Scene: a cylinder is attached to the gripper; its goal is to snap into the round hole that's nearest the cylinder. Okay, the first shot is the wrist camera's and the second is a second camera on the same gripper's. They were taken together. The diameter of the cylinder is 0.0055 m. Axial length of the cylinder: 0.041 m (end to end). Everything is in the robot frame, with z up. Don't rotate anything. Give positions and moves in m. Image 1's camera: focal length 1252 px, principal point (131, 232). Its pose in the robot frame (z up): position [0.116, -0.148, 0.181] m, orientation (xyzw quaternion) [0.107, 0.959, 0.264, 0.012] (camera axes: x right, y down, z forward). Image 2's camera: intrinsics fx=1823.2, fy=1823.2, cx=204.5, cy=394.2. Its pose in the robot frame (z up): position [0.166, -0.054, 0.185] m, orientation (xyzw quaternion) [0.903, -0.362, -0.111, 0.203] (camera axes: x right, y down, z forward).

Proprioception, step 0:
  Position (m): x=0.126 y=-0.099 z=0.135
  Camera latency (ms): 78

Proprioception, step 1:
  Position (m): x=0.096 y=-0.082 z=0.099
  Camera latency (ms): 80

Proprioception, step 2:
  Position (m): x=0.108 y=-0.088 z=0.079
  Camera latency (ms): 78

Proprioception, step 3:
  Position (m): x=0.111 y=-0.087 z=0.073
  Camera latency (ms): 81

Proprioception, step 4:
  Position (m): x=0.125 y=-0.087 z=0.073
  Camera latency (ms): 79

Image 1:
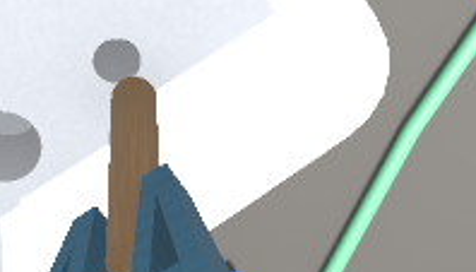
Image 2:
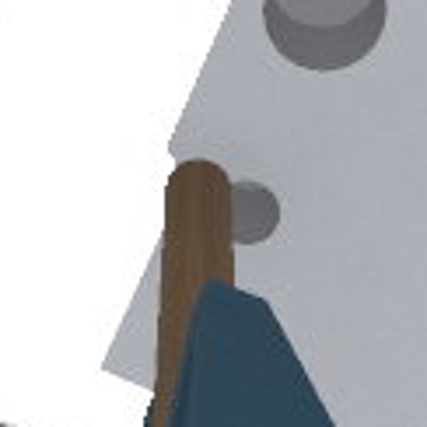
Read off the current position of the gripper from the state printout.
x=0.125 y=-0.087 z=0.073
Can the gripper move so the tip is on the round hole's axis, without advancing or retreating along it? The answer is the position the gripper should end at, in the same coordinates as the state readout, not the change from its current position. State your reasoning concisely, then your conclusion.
Now at x=0.125 y=-0.087 z=0.073
Move by x=0.001 y=-0.005 z=0.000
x: 0.125 + 0.001 = 0.126
y: -0.087 - 0.005 = -0.092
z: 0.073 + 0.000 = 0.073
=> x=0.126 y=-0.092 z=0.073
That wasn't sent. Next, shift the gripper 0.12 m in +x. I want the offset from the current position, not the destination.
x=0.120 y=0.000 z=0.000
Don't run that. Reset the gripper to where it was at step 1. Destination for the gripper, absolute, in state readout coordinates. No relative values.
x=0.096 y=-0.082 z=0.099
